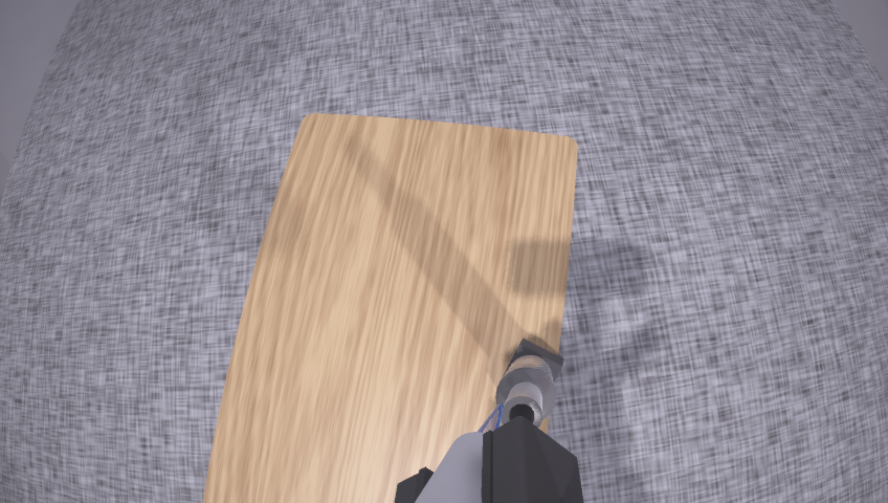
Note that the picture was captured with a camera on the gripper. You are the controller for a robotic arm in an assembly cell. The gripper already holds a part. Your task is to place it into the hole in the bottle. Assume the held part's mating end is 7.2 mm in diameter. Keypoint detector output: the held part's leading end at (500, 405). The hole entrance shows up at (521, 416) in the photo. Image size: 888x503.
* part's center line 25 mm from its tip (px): (487, 435)
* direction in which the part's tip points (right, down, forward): [0.24, 0.01, 0.97]

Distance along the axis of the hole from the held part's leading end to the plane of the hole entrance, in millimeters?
Can't tell exactly when looking along the axis: about 15 to 33 mm. A side view would settle it.
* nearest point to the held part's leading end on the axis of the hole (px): (517, 433)
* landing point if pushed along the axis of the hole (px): (506, 392)
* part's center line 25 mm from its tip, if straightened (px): (492, 422)

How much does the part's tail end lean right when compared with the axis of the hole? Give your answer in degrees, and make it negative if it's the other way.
-2

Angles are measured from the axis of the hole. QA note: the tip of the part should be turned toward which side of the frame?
Left

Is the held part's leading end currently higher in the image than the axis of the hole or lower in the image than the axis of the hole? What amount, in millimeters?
8.4 mm higher

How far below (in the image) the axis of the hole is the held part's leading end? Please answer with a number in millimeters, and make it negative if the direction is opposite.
-8.4

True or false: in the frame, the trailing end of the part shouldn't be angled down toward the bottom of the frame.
True
